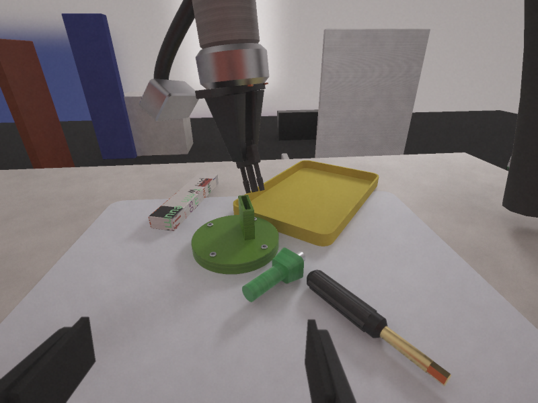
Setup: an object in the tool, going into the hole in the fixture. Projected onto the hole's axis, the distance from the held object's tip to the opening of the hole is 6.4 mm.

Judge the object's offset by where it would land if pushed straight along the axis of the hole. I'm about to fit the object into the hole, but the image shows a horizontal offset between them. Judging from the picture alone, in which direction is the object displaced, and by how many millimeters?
Right, 9.5 mm.
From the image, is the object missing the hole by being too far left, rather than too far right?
No
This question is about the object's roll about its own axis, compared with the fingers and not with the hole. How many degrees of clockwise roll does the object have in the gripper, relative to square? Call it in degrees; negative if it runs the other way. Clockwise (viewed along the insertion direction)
23
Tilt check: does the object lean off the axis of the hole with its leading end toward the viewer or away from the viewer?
Toward
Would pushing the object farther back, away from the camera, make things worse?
Yes
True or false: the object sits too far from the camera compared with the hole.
True
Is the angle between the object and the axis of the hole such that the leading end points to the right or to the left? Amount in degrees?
Right, 11°
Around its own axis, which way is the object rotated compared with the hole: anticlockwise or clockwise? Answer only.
Anticlockwise
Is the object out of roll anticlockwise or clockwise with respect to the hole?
Anticlockwise
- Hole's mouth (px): (245, 202)
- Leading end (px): (255, 191)
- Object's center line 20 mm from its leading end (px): (250, 171)
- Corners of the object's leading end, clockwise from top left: (246, 193), (249, 192), (264, 189), (261, 190)
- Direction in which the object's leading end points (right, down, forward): [0.23, 0.97, 0.09]
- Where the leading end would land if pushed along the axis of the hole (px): (255, 197)
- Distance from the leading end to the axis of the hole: 13.3 mm
